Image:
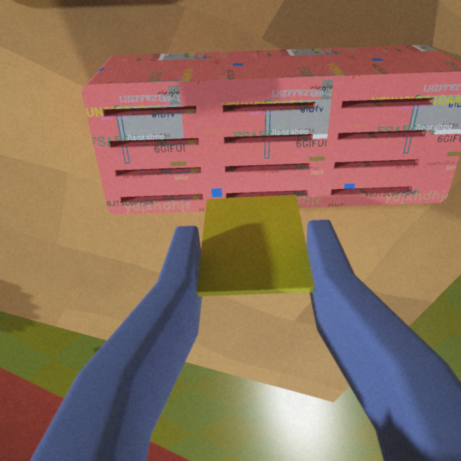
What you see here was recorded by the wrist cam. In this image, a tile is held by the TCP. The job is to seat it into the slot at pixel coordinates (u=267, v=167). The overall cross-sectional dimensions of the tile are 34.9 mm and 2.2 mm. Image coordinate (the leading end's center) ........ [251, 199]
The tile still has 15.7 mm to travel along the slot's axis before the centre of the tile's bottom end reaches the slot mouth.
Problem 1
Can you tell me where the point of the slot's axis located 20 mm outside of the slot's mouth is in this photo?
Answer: [273, 191]
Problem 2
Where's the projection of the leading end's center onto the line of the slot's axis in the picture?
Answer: [271, 186]
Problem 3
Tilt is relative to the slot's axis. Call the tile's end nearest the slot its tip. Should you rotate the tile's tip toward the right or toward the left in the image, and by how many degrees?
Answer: Toward the left, 2.7°
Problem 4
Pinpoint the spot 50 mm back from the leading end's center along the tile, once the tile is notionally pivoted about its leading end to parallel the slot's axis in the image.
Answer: [262, 284]
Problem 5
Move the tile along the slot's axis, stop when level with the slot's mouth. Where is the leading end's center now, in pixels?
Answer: [248, 180]
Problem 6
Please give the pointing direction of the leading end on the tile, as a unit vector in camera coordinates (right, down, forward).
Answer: [0.01, -0.60, 0.80]
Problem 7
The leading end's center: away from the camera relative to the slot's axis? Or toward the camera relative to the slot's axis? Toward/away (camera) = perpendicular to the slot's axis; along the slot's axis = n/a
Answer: away
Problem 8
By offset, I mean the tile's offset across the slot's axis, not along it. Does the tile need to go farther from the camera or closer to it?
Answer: Closer to the camera, by 4.0 mm.
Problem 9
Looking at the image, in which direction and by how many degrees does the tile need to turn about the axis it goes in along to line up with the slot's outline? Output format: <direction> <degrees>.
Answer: clockwise 2.3
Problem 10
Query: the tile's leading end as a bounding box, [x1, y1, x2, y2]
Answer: [206, 194, 296, 203]
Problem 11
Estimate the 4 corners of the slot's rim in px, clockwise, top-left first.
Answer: [225, 166], [310, 163], [310, 169], [225, 172]
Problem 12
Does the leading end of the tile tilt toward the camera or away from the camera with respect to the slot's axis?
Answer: toward
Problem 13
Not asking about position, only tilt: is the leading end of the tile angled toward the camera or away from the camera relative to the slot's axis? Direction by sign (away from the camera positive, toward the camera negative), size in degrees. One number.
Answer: -1.7
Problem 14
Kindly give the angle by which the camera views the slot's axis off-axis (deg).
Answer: 27.0 degrees
